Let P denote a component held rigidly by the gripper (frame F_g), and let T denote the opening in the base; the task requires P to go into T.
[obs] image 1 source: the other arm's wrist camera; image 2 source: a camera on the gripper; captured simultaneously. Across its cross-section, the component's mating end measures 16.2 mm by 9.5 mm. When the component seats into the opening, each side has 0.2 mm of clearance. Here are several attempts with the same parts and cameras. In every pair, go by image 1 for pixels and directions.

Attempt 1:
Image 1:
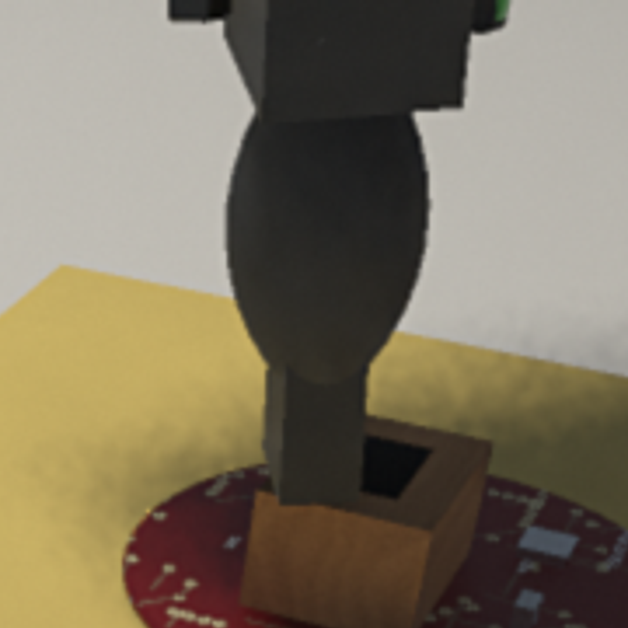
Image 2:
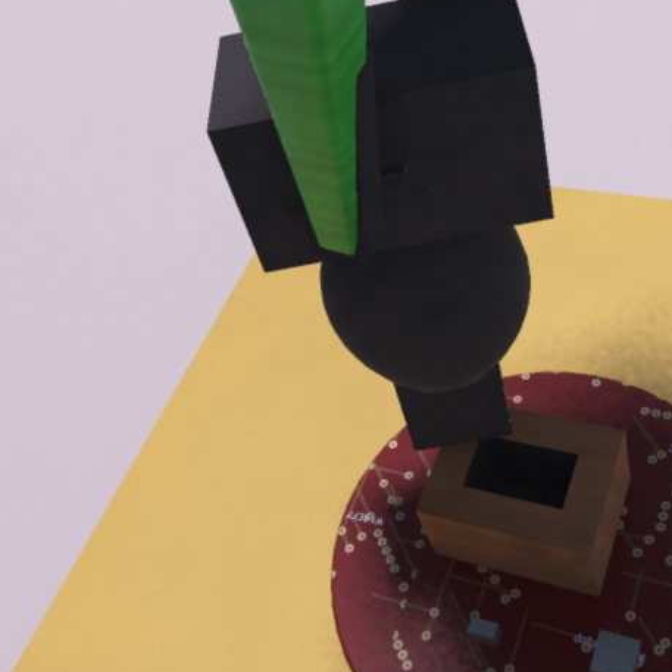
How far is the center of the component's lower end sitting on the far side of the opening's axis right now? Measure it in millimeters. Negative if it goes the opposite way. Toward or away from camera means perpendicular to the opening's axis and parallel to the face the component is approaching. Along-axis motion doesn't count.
-10.3
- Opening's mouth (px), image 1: (377, 465)

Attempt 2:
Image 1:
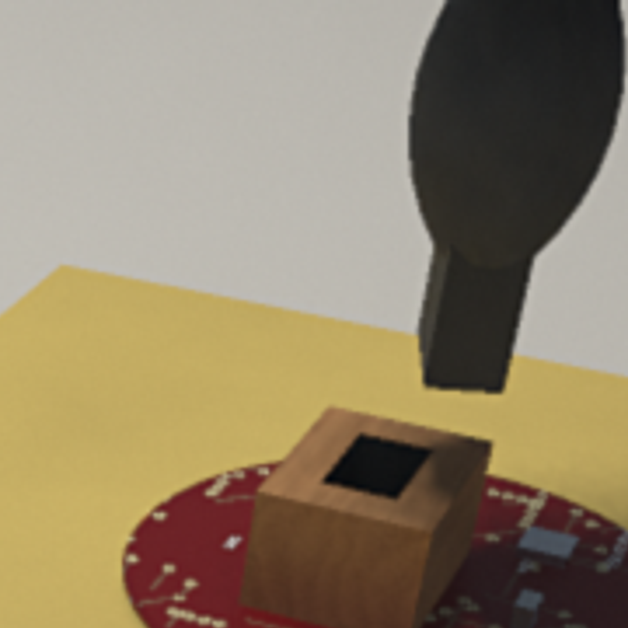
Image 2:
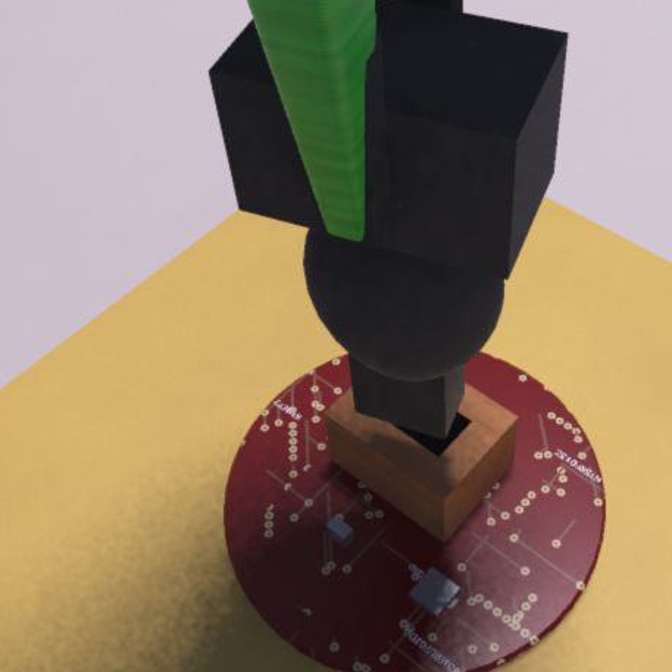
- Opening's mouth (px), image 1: (377, 465)

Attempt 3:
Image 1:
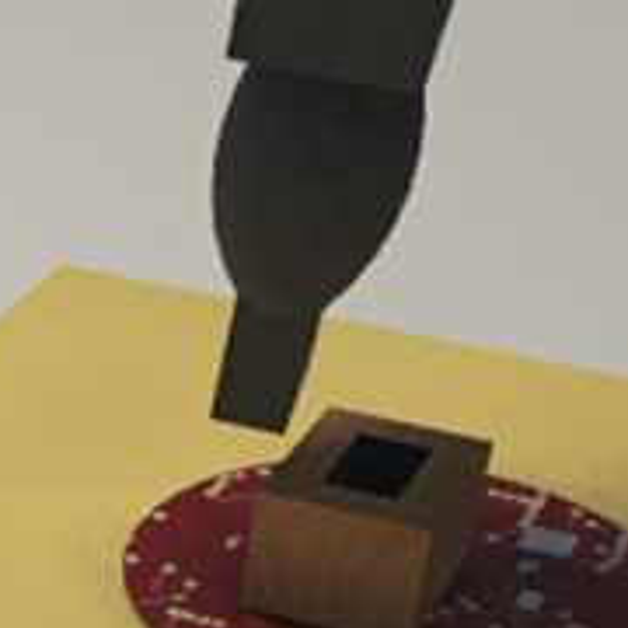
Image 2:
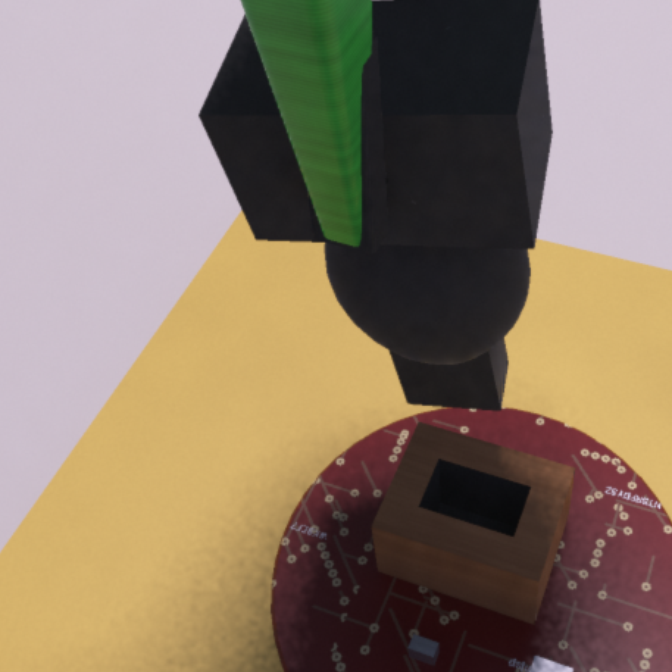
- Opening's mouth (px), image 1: (377, 465)

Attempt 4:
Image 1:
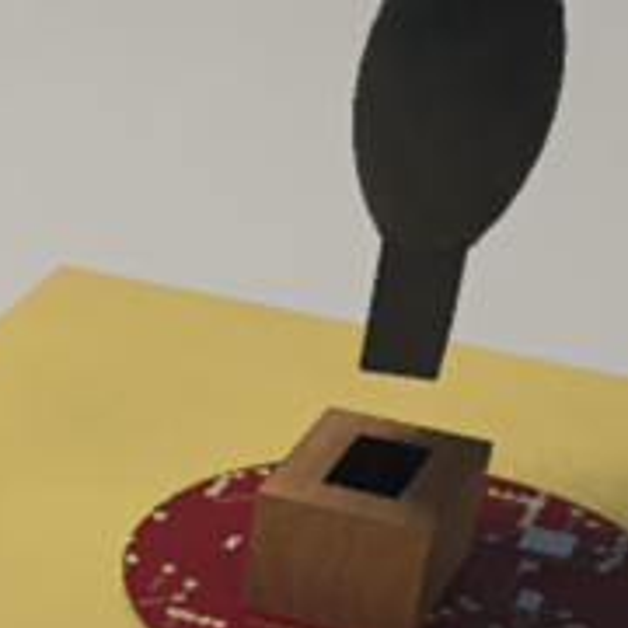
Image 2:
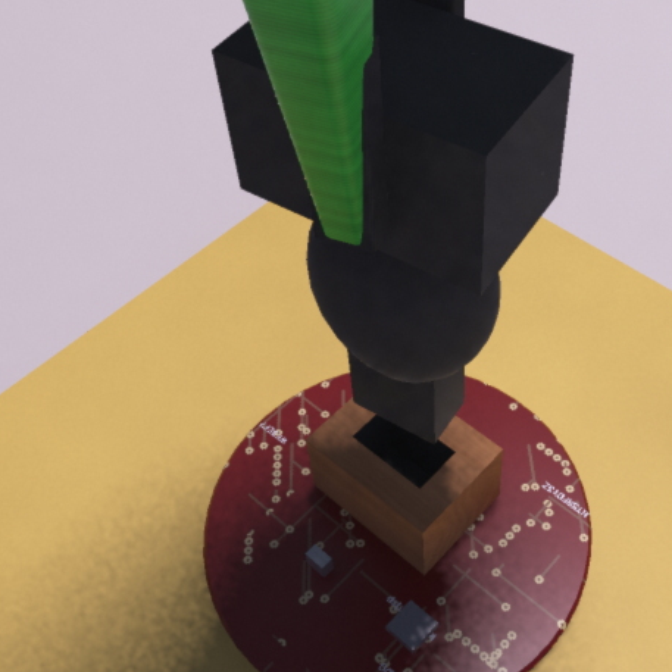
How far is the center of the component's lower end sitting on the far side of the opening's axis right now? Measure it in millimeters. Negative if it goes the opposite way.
1.9
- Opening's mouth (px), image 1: (377, 465)

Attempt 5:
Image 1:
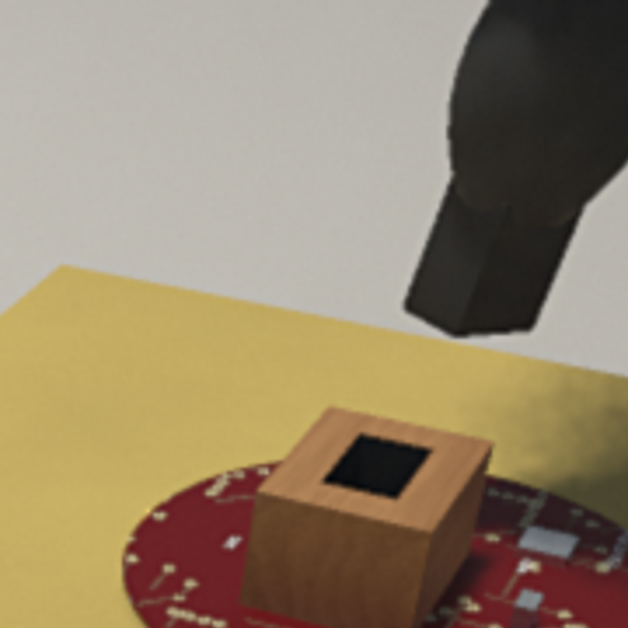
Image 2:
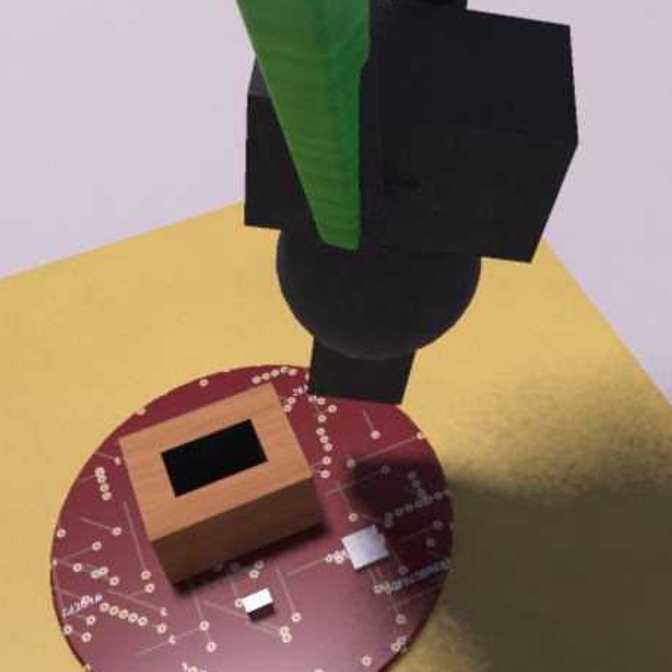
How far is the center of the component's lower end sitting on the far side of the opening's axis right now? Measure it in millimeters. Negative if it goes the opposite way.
25.8
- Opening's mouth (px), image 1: (377, 465)
